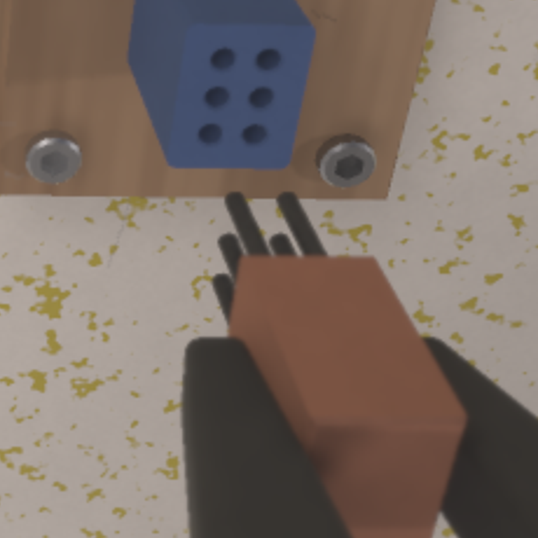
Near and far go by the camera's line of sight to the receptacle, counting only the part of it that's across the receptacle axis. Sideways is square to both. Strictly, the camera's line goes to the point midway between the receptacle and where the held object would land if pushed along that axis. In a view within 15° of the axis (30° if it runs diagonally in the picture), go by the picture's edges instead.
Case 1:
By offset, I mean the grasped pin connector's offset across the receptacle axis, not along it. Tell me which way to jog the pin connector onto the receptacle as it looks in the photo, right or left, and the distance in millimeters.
Right, 3.6 millimeters
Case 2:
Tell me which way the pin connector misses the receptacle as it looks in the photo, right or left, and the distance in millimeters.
Left, 3.6 millimeters
